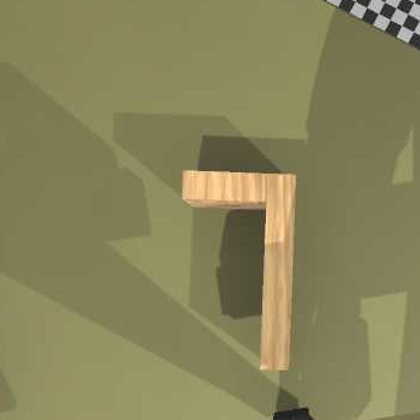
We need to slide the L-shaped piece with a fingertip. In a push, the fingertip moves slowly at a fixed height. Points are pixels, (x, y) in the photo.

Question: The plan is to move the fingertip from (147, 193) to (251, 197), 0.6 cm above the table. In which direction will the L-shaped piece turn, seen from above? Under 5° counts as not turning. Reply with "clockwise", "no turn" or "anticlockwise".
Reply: clockwise
